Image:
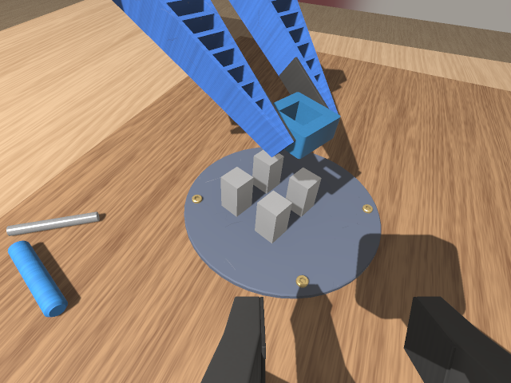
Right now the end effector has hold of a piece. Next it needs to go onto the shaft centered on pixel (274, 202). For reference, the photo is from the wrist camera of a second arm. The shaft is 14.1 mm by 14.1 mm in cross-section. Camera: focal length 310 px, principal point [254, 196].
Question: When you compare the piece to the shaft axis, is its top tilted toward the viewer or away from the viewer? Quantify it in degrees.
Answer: Toward, 2 degrees
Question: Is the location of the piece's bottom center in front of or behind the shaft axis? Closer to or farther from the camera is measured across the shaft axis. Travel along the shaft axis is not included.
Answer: Behind
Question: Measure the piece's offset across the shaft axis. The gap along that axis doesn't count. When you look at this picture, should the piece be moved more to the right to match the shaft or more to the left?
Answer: left
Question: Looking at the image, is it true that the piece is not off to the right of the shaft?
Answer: No
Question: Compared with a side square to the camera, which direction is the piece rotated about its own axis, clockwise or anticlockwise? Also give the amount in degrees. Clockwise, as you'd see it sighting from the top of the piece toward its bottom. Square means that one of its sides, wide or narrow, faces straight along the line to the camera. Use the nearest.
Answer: Clockwise, 33 degrees
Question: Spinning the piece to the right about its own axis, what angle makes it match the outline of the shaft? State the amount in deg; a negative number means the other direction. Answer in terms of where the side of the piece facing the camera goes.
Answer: 4
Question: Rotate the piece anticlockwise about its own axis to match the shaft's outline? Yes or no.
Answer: Yes
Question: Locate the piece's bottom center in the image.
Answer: [296, 134]
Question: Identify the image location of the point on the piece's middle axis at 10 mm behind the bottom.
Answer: [300, 117]
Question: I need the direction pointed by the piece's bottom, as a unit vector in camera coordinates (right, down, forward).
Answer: [-0.09, 0.67, 0.74]
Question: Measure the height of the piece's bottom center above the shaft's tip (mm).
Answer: 40.6 mm
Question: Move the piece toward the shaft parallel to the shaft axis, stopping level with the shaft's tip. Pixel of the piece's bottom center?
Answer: [285, 192]
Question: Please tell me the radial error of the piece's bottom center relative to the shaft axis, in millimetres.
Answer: 10.6 mm
